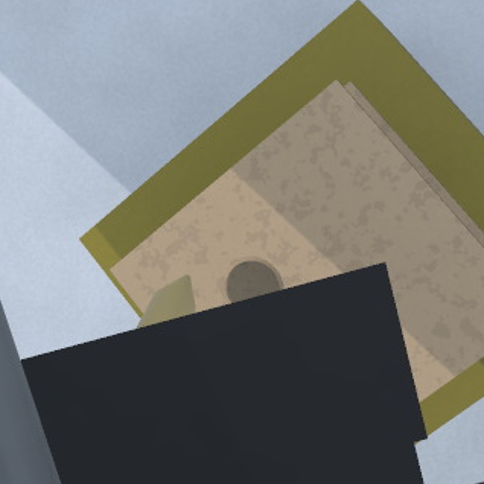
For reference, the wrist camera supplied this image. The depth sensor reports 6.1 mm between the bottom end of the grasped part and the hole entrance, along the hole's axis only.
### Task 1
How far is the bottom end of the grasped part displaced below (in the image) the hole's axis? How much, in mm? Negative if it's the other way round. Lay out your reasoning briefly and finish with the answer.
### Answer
Tip at (187, 277), hole at (251, 288)
Gap along the axis ≈ 6.1 mm
Pushed straight in, it lands at (199, 269)
Its miss has a component of 16.5 px up in the image
Scale that way ≈ 8.33 px/mm
Offset = 16.5 / 8.33 = 2.0 mm
Final answer: -2.0
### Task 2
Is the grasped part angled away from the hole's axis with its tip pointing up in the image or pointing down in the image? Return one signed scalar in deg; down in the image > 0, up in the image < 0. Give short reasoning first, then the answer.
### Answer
Tip at (187, 277)
10 mm back along its center line: (167, 318)
If it were straight, that would be at (164, 293)
The difference has a component of 25.4 px down in the image
At about 9.41 px/mm, that's 25.4 / 9.41 = 2.7 mm
Its rear end leans asin(2.7 / 10) = 16° that way, so its tip points up in the image
Final answer: -16
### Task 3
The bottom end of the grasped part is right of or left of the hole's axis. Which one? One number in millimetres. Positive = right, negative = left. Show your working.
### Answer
Tip at (187, 277), hole at (251, 288)
Gap along the axis ≈ 6.1 mm
Pushed straight in, it lands at (199, 269)
Its miss has a component of 51.8 px left
Scale that way ≈ 8.27 px/mm
Offset = 51.8 / 8.27 = 6.3 mm
Final answer: -6.3
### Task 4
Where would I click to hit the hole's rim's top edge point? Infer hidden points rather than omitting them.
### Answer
(251, 261)
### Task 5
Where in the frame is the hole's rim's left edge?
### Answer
(224, 286)
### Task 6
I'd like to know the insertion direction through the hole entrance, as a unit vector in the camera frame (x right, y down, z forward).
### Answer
[0.33, -0.02, 0.94]
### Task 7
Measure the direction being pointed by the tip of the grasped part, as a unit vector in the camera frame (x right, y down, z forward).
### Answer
[0.29, -0.29, 0.91]
